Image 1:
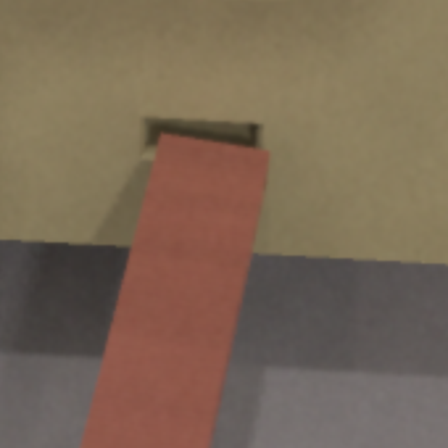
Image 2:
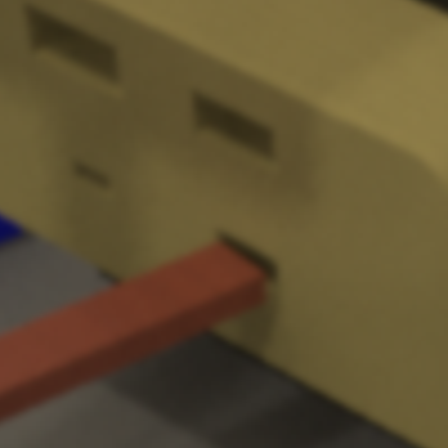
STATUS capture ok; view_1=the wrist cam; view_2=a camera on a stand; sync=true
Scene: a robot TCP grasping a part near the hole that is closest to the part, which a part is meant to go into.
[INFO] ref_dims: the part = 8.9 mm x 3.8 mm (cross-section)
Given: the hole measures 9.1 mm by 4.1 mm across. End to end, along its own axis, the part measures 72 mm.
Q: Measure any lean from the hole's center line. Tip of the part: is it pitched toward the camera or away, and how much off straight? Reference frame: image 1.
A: Away, 2°

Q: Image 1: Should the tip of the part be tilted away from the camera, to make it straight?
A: No

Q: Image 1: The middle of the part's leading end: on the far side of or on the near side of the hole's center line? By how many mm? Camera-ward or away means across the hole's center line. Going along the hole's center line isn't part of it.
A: 0 mm
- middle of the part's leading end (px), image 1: (214, 157)
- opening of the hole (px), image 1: (200, 141)
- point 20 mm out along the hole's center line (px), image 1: (188, 347)
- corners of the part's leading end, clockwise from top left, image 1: (161, 131), (270, 149), (267, 183), (160, 165)
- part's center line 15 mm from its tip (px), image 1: (180, 304)
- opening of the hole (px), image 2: (247, 261)
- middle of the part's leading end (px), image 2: (244, 270)
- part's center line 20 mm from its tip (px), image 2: (94, 336)
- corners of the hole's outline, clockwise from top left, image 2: (217, 231), (273, 261), (276, 290), (220, 260)
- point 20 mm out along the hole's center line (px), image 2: (114, 341)
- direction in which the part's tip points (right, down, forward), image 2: [0.70, -0.40, 0.60]
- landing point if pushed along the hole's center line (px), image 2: (254, 264)
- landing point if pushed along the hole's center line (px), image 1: (215, 141)
